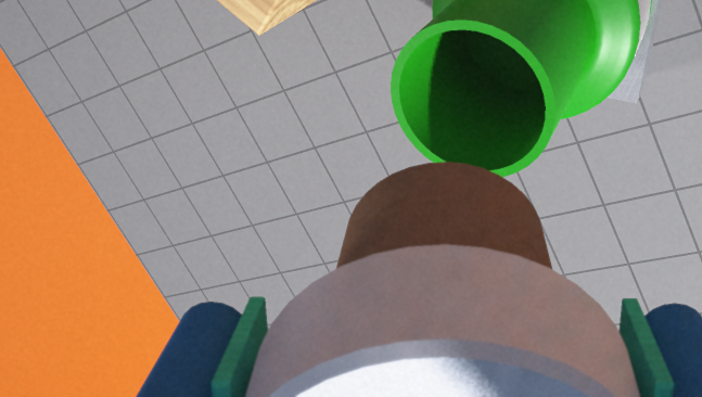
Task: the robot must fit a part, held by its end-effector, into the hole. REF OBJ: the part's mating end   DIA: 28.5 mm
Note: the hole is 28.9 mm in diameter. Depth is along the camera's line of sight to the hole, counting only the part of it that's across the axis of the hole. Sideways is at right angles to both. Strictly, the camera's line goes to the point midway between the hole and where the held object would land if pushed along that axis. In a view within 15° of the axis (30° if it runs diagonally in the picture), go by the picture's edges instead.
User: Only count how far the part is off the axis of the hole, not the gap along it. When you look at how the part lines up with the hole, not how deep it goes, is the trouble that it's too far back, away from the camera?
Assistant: No

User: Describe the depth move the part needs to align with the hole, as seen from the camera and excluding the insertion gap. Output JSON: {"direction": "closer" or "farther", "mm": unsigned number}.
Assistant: {"direction": "farther", "mm": 5.5}

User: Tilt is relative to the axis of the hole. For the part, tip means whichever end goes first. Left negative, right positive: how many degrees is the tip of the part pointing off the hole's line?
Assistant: -18°

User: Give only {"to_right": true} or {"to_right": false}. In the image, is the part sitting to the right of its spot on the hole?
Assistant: {"to_right": true}
